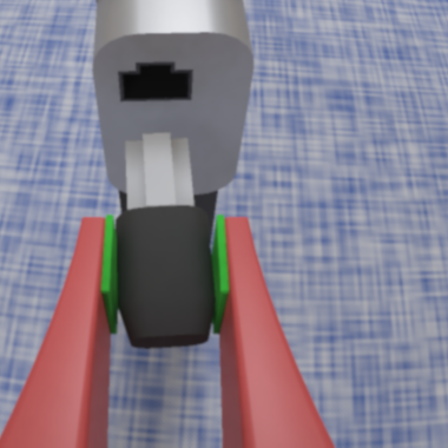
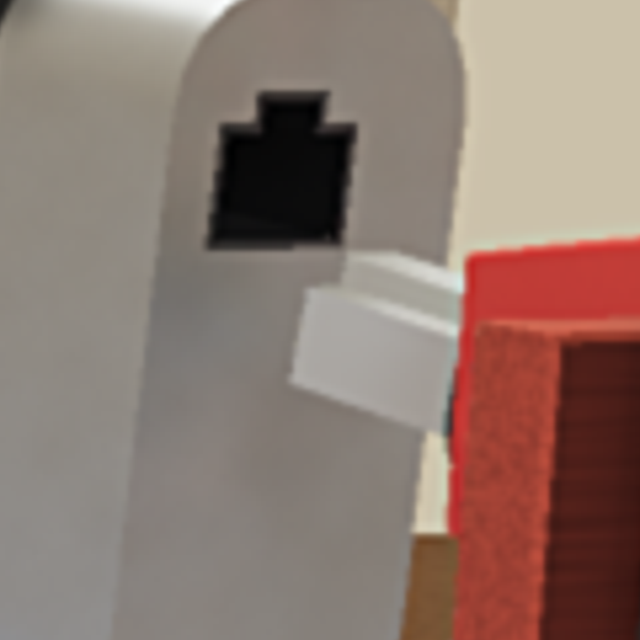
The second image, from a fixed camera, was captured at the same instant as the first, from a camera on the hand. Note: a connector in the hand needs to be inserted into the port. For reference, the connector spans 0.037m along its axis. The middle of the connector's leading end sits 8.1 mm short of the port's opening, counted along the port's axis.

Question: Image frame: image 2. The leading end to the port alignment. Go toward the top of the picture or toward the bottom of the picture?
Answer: Up
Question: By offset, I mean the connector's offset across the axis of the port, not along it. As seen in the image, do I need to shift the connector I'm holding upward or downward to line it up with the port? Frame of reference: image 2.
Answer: upward
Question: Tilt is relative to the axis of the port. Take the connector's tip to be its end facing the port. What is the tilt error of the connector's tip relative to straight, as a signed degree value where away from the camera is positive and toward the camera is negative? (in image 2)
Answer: -3°
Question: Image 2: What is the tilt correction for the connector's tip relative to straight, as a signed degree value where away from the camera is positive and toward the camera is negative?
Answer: +3°
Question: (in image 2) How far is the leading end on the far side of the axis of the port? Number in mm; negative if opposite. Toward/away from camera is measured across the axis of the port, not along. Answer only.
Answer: 1
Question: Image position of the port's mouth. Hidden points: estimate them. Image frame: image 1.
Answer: [155, 85]
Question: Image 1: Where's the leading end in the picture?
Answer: [156, 147]
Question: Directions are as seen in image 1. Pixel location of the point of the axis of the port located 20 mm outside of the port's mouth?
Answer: [158, 176]
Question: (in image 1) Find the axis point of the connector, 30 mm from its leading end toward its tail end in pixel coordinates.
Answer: [166, 300]
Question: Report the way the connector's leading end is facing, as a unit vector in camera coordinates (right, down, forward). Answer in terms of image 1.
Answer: [-0.06, -0.81, 0.58]
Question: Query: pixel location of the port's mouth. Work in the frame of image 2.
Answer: [282, 186]
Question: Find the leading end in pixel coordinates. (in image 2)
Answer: [352, 331]
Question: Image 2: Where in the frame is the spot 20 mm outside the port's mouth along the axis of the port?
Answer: [502, 237]
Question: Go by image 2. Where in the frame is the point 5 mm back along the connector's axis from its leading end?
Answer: [408, 350]
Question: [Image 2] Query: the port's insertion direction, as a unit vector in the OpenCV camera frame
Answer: [-0.74, -0.20, 0.64]
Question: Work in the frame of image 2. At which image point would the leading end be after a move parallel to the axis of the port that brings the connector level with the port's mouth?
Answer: [265, 309]
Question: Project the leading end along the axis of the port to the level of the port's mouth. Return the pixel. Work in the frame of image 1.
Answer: [155, 113]
